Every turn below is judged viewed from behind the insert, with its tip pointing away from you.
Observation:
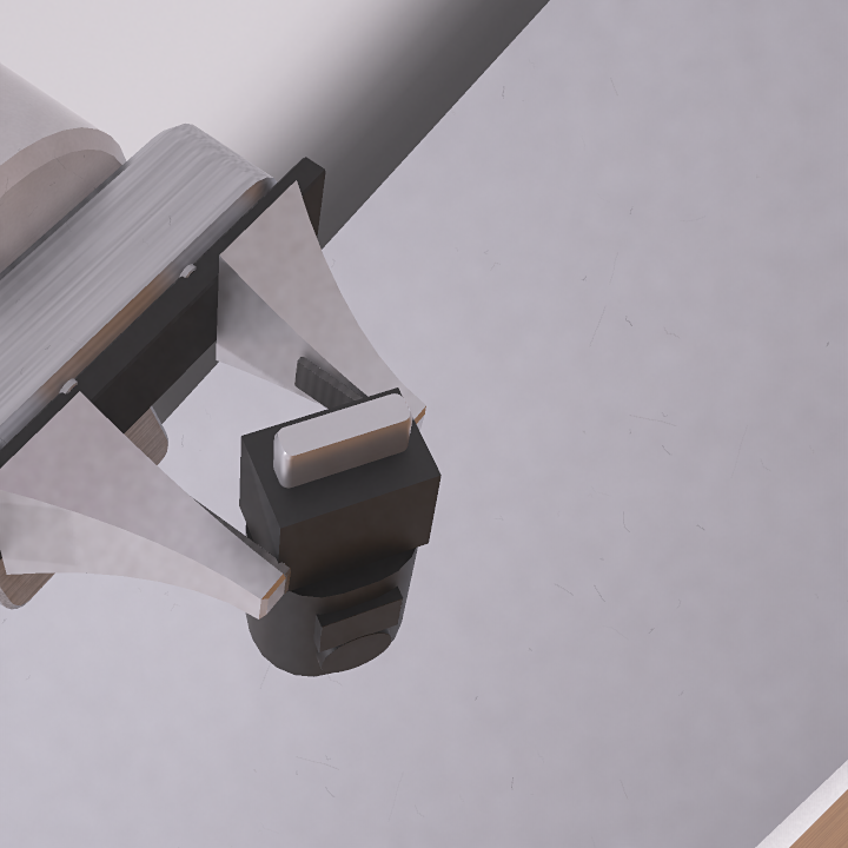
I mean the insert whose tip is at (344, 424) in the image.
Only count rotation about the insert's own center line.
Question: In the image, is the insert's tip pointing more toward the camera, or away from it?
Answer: toward

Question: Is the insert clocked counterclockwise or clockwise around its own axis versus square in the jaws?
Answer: counterclockwise
